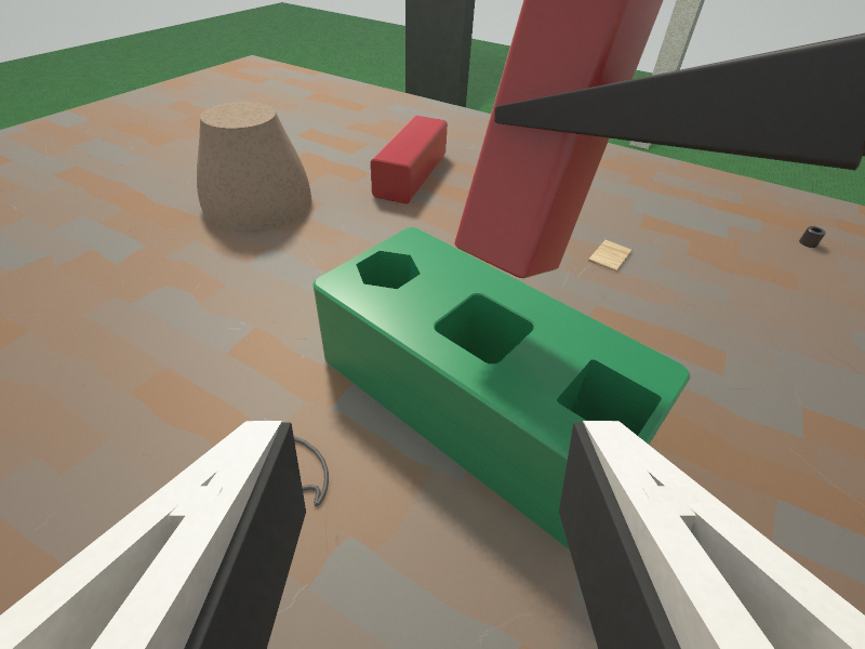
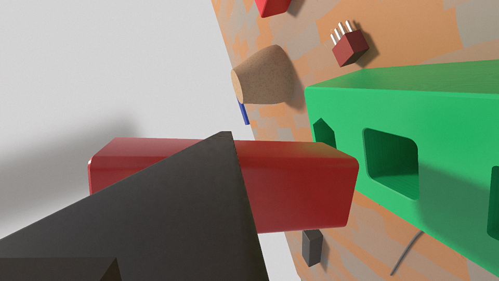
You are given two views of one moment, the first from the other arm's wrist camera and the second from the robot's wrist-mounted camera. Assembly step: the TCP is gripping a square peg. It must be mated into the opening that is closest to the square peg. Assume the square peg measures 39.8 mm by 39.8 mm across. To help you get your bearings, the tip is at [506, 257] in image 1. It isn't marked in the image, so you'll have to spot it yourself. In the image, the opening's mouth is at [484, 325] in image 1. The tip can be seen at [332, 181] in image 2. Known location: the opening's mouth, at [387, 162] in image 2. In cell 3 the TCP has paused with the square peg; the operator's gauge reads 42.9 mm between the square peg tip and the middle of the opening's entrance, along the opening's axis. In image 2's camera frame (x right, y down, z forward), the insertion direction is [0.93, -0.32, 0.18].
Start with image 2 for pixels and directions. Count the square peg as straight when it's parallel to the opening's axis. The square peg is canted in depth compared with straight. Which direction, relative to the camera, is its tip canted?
Away from the camera

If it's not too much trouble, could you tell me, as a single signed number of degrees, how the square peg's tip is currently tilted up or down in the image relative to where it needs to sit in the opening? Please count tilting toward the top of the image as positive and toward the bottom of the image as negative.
-17°

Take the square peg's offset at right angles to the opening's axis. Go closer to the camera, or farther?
Farther.

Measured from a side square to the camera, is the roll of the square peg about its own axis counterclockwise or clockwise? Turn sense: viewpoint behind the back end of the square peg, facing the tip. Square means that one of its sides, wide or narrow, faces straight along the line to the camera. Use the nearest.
clockwise
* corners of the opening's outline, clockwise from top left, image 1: [430, 326], [477, 291], [537, 324], [493, 366]
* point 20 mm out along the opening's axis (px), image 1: [489, 296]
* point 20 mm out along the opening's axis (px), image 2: [361, 173]
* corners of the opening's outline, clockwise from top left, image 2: [362, 127], [416, 140], [418, 203], [367, 177]
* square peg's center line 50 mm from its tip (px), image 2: [251, 183]
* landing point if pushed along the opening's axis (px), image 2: [391, 157]
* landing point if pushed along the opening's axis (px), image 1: [494, 324]
